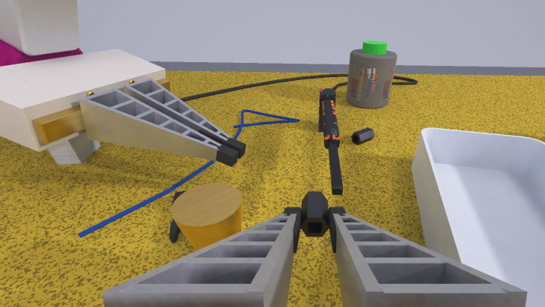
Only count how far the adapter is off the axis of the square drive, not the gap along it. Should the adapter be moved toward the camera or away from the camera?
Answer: away from the camera
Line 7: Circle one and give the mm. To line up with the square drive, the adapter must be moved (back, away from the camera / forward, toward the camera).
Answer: Back, away from the camera, 3.3 mm
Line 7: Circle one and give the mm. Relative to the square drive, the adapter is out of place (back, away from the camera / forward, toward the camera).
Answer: Forward, toward the camera, 3.3 mm
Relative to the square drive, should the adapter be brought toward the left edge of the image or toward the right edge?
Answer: It should be brought toward the right edge.
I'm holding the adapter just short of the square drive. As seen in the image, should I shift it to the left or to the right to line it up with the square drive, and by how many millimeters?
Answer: To the right, 13.4 mm
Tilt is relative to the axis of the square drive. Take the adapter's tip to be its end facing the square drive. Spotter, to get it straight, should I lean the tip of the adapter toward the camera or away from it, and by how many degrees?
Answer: Toward the camera, 3°
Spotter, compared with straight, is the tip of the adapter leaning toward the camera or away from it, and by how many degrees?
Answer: Away from the camera, 3°
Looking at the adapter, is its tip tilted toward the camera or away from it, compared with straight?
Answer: away
